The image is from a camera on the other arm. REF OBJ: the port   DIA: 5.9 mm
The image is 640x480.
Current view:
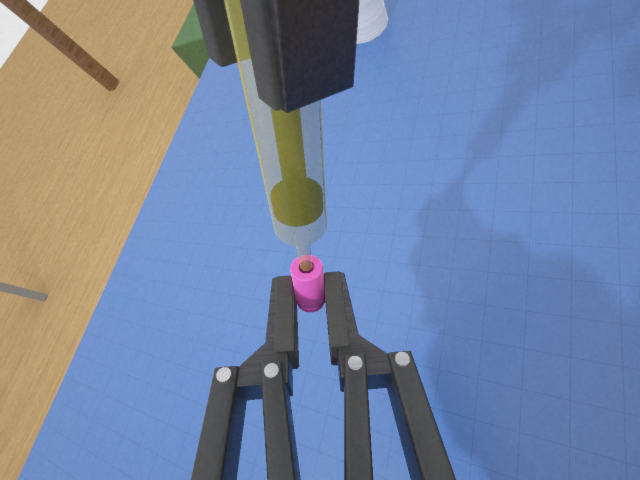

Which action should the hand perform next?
It's lined up and straight, so guide it straight in.
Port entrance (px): (306, 266)
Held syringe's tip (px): (306, 266)
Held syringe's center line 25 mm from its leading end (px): (299, 218)
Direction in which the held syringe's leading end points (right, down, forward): [0.05, 0.65, 0.76]
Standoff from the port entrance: 0 mm
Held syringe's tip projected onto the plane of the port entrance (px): (306, 266)
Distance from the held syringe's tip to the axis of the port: 0 mm
